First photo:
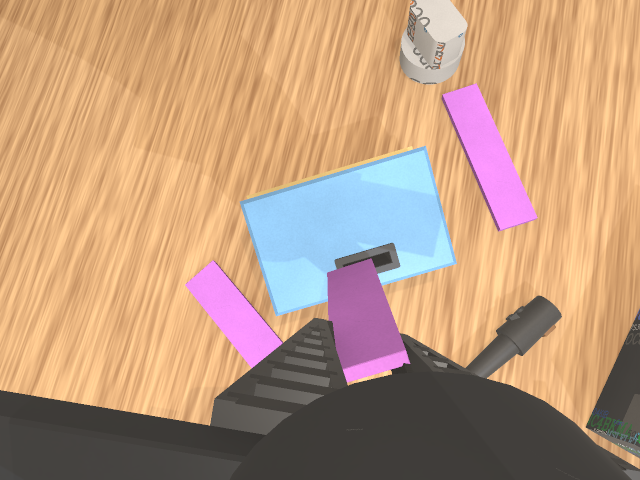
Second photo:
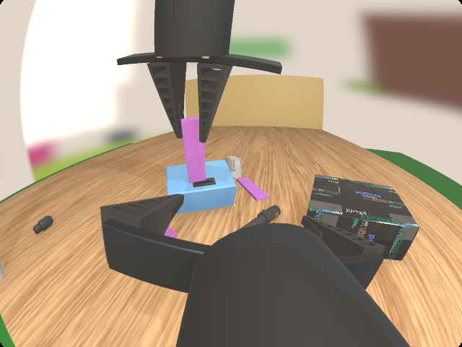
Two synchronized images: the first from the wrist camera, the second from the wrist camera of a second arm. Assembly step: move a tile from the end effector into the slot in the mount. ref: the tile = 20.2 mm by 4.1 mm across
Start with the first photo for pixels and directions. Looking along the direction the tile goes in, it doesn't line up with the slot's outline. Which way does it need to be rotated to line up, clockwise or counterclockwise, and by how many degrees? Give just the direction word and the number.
clockwise 2
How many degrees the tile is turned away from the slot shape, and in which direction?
2° counterclockwise
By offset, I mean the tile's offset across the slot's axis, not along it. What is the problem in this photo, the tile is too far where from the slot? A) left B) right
A
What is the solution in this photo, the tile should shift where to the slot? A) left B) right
B
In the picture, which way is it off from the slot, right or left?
left
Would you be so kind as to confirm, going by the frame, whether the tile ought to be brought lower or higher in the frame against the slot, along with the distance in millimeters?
Higher, 2.0 mm
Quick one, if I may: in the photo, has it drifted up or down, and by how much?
Down, 2.0 mm
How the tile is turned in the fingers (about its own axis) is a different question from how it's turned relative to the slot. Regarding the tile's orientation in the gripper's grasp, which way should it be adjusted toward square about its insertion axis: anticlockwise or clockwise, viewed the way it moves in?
Clockwise
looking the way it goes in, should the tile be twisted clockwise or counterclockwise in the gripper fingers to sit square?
clockwise
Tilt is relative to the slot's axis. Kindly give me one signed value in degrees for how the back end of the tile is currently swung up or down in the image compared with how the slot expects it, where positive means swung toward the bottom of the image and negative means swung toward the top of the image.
+7°
